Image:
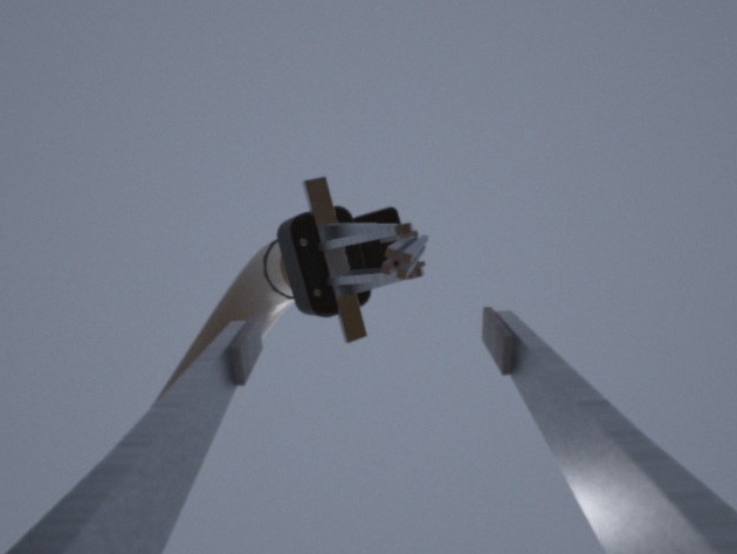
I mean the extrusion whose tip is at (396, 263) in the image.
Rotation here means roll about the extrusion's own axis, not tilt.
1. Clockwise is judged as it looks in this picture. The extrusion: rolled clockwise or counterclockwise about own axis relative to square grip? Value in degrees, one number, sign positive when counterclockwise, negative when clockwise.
-30
